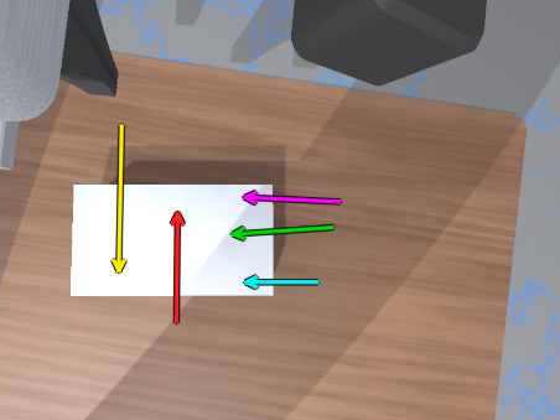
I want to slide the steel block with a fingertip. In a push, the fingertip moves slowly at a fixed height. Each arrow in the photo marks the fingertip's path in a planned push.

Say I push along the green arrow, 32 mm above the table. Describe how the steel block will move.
It slides along with almost no turn.
